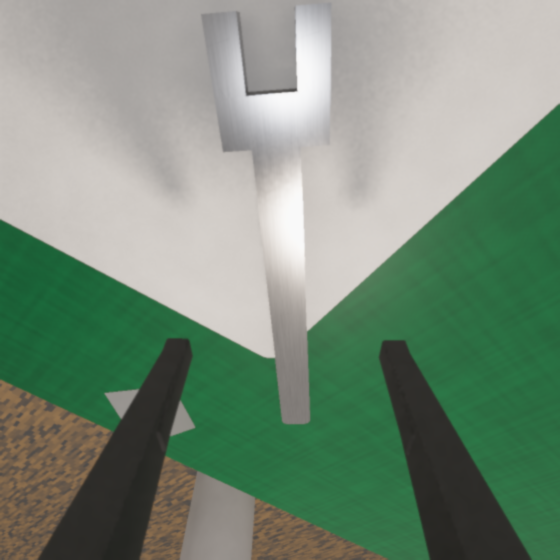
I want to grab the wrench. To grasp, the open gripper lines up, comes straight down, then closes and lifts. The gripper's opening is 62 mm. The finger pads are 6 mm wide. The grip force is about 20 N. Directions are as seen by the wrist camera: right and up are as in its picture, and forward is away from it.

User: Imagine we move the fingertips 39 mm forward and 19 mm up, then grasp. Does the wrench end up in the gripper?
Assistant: No

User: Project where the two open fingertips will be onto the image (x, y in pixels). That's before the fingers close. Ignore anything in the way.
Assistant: (212, 287) and (354, 287)
